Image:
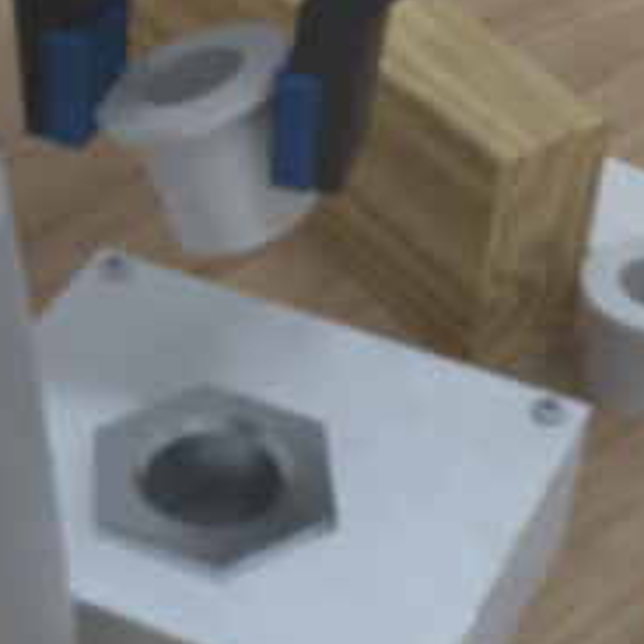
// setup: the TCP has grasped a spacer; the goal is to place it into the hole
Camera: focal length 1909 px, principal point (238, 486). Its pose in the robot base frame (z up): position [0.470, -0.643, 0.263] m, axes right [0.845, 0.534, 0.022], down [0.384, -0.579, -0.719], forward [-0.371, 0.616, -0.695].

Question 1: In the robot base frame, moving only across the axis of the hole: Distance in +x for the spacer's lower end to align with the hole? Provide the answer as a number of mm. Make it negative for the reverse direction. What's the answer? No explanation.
4
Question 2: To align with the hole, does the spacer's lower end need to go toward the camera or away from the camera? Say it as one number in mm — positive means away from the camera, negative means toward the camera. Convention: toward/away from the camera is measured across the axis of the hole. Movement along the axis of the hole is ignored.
-15
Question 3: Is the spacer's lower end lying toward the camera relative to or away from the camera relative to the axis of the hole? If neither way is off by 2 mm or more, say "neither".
Away
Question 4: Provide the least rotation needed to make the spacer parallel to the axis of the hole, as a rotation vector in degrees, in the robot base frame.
[-6, 22, 0]
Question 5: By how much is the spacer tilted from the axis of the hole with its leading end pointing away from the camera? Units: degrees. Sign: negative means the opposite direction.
-7
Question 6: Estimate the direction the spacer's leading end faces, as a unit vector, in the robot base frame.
[0.37, 0.10, -0.92]
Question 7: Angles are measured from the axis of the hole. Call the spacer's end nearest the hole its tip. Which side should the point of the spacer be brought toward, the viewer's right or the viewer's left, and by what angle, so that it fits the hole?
The viewer's left, 21°
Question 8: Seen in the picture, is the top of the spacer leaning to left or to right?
left
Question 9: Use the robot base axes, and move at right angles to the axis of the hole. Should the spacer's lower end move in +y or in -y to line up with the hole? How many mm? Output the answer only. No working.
15 mm -y
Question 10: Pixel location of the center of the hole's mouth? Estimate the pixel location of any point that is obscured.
(213, 469)
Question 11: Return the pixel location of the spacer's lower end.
(247, 213)
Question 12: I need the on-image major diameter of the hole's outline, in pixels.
139
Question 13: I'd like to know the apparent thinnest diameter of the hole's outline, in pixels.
96
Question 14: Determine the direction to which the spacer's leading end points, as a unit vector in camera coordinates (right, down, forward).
[0.34, 0.75, 0.57]
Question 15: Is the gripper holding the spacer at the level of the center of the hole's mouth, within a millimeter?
No
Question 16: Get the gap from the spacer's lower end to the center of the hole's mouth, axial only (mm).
39
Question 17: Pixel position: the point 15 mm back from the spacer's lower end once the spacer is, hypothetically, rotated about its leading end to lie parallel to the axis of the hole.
(250, 127)
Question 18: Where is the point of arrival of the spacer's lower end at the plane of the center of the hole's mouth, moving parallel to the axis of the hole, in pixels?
(241, 407)
